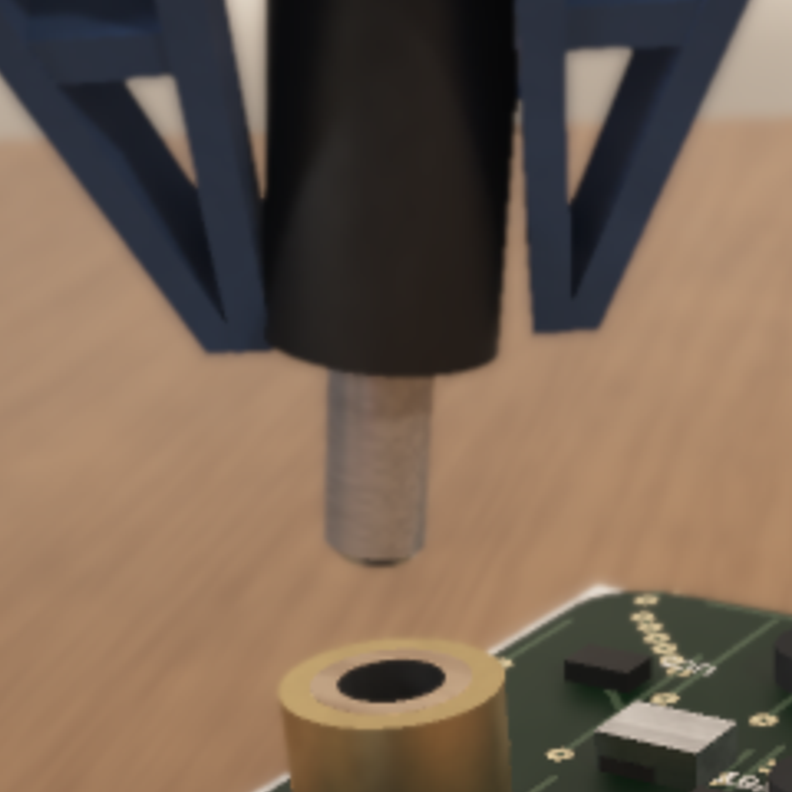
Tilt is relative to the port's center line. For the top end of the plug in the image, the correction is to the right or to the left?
left
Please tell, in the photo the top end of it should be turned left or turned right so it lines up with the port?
left
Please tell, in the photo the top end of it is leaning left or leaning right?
right
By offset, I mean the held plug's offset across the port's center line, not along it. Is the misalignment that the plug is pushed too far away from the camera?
No
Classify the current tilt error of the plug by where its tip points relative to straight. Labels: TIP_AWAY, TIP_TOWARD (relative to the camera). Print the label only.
TIP_AWAY
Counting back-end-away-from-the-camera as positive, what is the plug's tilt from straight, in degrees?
-2 degrees
